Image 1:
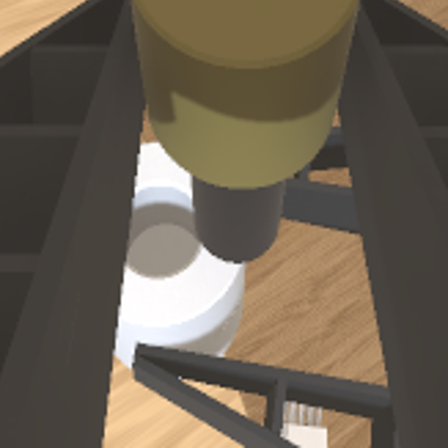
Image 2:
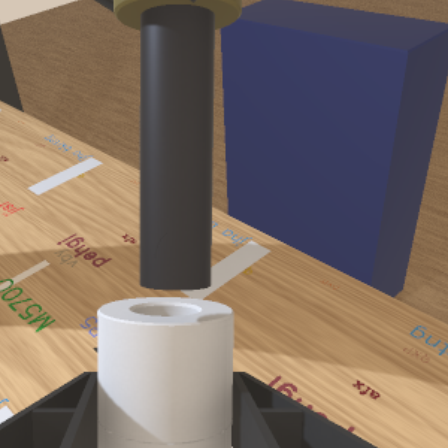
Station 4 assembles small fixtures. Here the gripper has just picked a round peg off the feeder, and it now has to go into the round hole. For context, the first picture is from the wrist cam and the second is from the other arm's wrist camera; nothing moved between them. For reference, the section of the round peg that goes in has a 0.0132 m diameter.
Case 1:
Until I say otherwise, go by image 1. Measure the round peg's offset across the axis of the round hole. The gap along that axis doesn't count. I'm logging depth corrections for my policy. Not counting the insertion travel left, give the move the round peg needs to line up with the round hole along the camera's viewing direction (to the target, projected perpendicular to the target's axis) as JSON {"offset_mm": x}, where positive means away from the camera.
{"offset_mm": 1}
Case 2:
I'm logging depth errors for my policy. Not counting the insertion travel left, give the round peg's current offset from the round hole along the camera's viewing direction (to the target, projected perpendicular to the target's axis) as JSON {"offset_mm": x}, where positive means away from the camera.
{"offset_mm": -1}
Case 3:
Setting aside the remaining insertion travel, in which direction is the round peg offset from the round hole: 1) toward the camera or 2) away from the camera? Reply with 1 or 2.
1
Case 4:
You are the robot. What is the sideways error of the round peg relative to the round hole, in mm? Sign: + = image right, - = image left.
+12 mm
